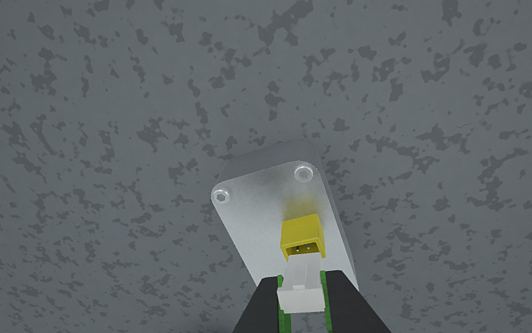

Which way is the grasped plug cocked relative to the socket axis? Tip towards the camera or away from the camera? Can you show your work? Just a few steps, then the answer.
If it were straight, the grasped plug would be seen about 45° from end-on
It's seen about 29° from end-on
Its back end leans 45 - 29 = 16° towards the camera, so its tip points away from the camera
=> away

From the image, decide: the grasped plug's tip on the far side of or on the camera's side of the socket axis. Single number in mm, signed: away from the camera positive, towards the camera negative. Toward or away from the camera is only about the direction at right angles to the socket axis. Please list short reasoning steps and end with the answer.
Tip at (306, 261), socket at (303, 252)
Gap along the axis ≈ 4.9 mm
Pushed straight in, it lands at (305, 252)
Its miss has a component of 0.0 px towards the camera
Scale that way ≈ 2.06 px/mm
Offset = 0.0 / 2.06 = 0.0 mm
=> 0.0

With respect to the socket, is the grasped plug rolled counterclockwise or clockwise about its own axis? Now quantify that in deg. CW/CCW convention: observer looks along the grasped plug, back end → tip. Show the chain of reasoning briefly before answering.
Across its tip, its midline runs from (290, 263) to (322, 260)
Matched to the socket, that would run from (290, 265) to (321, 258)
So it's rolled about 7° clockwise
=> clockwise, 7°
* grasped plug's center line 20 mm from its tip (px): (301, 296)
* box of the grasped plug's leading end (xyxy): [288, 251, 323, 271]
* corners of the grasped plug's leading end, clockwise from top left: (288, 254), (320, 251), (323, 269), (292, 271)
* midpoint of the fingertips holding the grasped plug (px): (303, 278)
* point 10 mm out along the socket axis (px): (303, 273)
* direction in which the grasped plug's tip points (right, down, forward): [0.19, -0.21, 0.96]
